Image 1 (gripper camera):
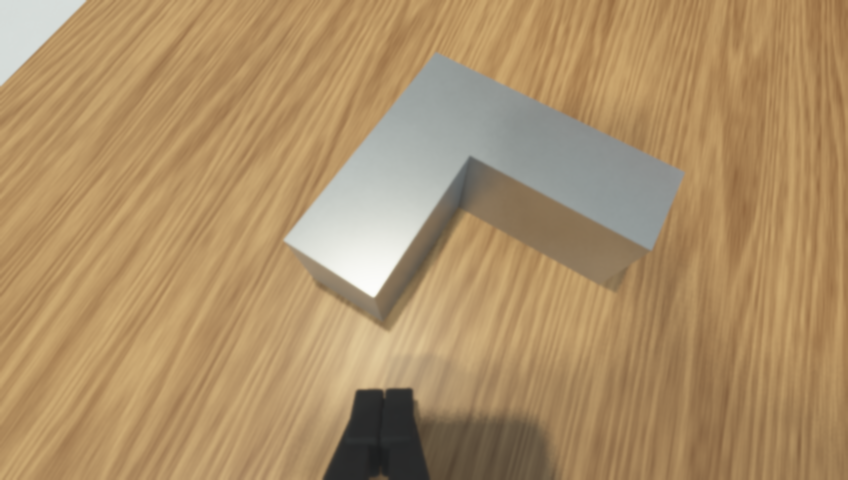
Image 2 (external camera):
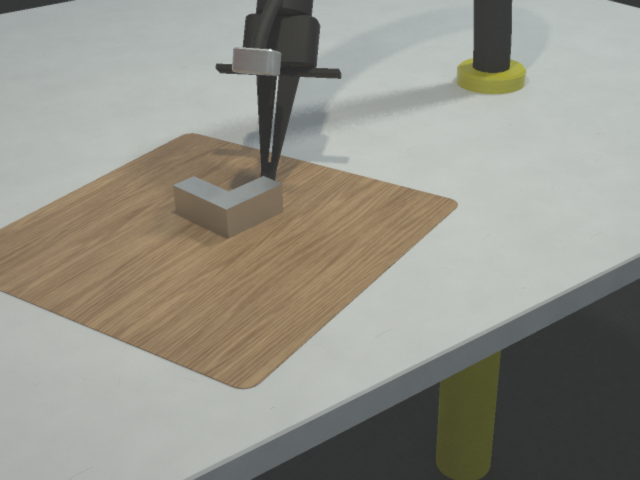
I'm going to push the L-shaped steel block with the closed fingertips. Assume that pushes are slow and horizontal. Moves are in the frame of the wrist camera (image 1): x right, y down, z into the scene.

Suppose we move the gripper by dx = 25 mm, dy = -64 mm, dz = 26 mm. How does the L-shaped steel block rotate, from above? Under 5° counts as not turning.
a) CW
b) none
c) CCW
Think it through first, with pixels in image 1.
The push goes from [384, 404] to [475, 165].
In image 1, it goes mostly up.
The center of mass is at [471, 188].
The push's line passes through the center of mass.
Pushing up, through the center of mass, slides it with almost no turn.
Answer: b
